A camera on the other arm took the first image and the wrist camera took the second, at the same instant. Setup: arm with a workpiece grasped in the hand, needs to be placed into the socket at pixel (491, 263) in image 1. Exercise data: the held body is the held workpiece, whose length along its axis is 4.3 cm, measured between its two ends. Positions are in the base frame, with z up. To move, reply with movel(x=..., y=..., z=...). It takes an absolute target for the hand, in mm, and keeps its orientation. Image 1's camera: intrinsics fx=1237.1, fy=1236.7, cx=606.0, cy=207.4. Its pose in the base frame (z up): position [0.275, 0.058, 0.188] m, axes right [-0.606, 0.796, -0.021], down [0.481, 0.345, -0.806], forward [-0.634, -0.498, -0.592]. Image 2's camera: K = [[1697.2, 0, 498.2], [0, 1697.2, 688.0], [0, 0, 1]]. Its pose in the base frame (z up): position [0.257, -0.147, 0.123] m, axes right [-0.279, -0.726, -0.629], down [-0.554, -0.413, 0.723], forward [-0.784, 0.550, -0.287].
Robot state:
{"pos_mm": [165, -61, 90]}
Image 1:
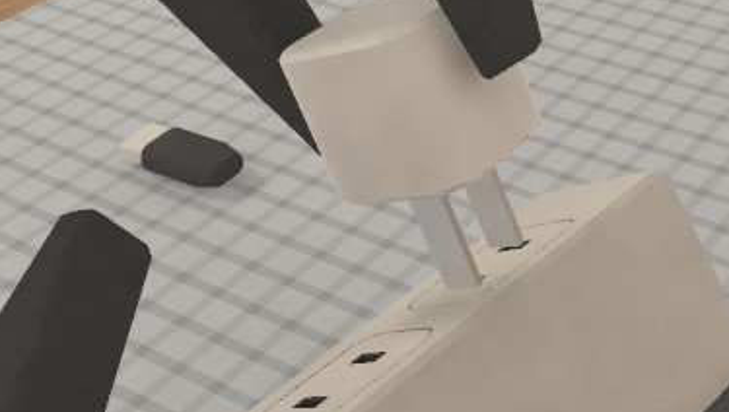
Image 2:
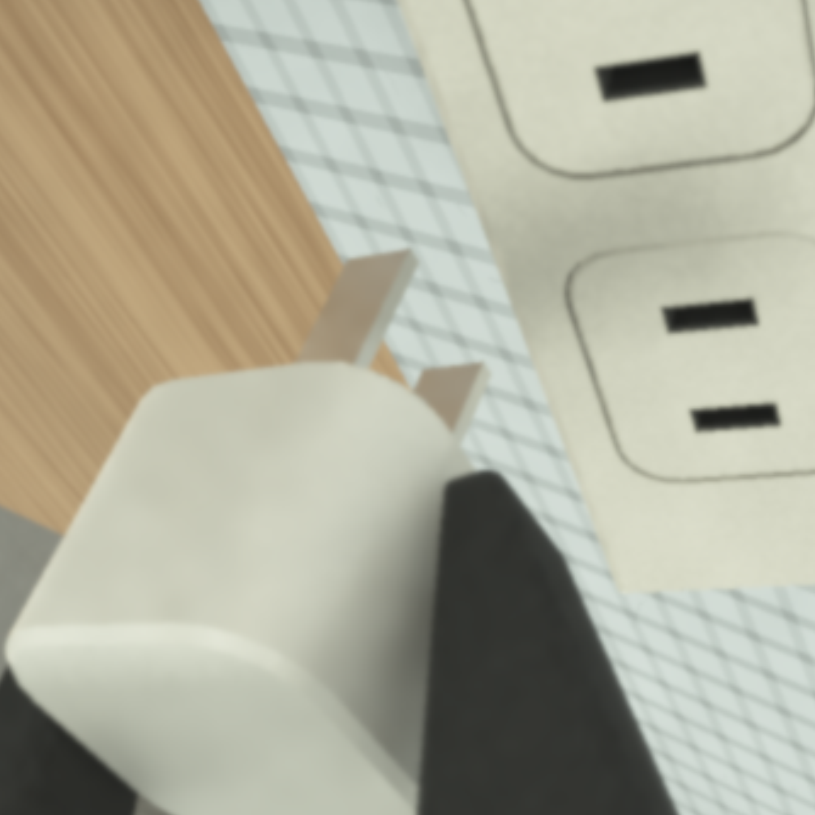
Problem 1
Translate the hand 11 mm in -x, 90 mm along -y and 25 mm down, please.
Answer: movel(x=154, y=-151, z=65)
